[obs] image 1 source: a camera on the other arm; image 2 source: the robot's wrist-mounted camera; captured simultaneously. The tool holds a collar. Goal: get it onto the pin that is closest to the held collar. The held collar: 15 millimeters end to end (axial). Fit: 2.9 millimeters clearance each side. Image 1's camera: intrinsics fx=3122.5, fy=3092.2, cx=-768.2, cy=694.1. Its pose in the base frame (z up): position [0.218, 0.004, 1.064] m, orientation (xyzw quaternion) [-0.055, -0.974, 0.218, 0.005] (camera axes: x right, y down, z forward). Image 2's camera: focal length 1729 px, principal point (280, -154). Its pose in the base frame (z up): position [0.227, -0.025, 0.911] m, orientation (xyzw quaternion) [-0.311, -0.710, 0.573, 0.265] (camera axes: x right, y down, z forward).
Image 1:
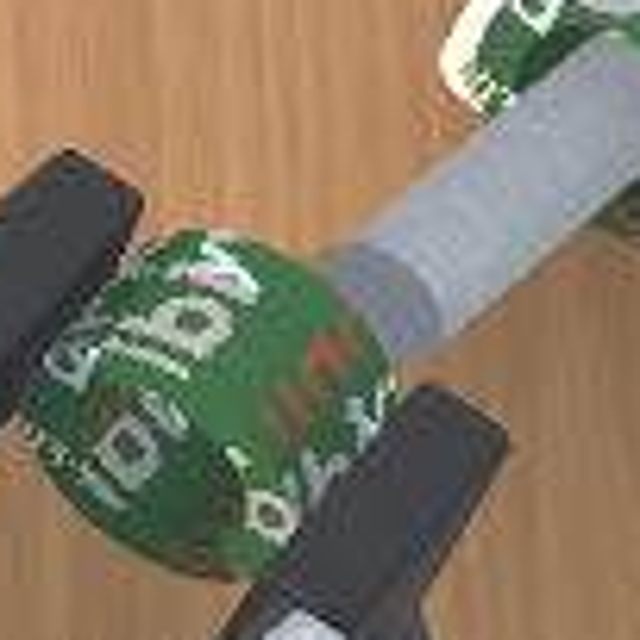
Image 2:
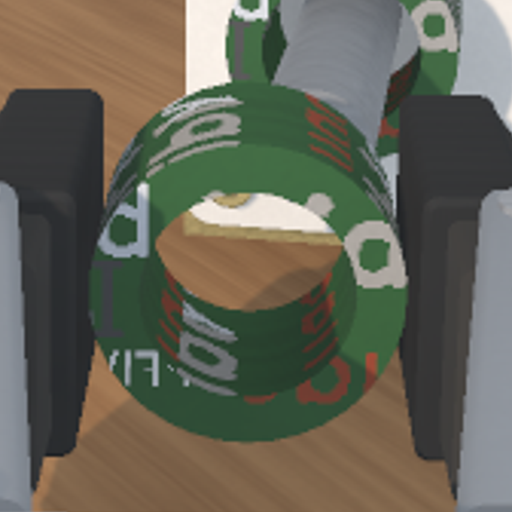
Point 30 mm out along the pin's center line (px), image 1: (124, 519)
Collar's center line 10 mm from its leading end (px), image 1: (187, 429)
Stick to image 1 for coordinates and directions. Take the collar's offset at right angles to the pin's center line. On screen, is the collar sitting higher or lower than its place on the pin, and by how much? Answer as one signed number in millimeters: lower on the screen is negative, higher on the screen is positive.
+4 mm
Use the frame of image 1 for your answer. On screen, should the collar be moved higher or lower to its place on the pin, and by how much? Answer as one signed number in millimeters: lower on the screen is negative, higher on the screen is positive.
-4 mm
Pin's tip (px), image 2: (312, 148)
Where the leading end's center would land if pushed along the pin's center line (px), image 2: (263, 180)
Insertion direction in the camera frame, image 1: [0.76, -0.59, 0.27]
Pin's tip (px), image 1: (383, 301)
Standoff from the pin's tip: 8 mm
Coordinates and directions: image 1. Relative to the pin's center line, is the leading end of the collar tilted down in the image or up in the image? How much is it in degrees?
Up, 7.7°
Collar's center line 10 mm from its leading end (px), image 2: (248, 270)
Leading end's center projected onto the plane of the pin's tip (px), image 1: (328, 288)
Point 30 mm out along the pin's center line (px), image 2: (266, 301)
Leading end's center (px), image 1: (257, 347)
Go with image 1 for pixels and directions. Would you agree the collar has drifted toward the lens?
No
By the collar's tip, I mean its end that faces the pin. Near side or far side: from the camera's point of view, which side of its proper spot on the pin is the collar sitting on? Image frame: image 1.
Far side
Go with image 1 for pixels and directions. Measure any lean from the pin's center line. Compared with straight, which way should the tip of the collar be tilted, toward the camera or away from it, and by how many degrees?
Toward the camera, 2.1°
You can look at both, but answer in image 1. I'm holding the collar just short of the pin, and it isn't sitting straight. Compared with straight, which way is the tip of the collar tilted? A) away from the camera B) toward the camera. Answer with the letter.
A
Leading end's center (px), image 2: (249, 218)
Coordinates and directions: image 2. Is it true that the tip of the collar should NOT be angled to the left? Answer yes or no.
yes
